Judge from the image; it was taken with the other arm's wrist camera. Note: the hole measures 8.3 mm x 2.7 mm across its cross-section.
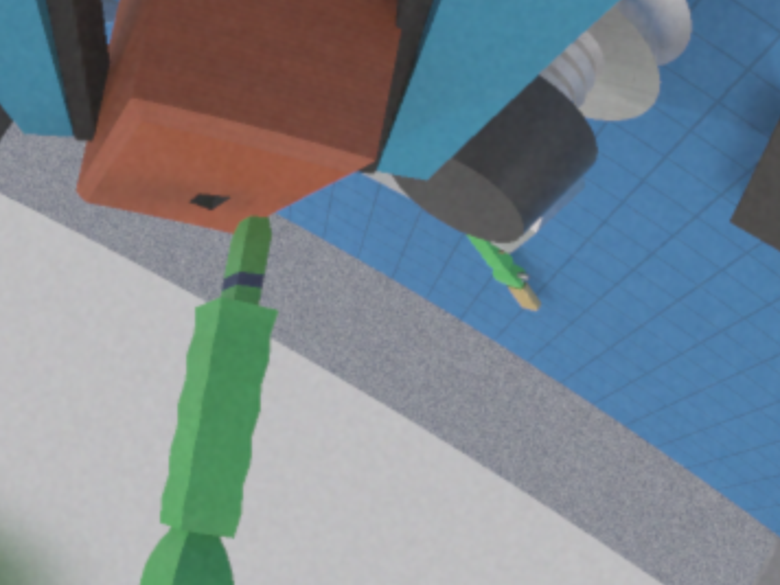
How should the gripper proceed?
Tilt the held part's back end 3° farther from the camera, pivoting on its tip. Twist it 3° counterclockwise, as seen from its back end. Shift the held part 4.3 mm left and 4.2 mm farther from the camera. Then slide it straight in.

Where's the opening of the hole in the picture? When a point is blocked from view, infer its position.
(207, 200)

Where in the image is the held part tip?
(252, 220)

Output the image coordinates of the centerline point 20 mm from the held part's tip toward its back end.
(211, 440)

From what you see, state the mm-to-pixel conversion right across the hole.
10.9

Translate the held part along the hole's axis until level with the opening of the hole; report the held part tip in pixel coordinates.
(256, 200)

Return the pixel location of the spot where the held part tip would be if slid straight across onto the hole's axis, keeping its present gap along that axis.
(203, 220)

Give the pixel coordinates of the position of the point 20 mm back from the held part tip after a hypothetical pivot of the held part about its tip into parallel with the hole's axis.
(208, 439)
